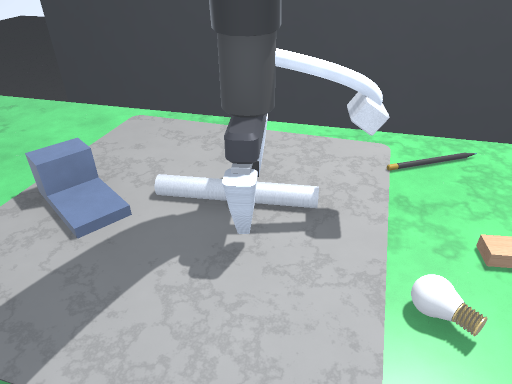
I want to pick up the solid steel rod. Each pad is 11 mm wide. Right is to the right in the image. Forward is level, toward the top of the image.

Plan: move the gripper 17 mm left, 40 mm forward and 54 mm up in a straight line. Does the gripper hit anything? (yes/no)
no
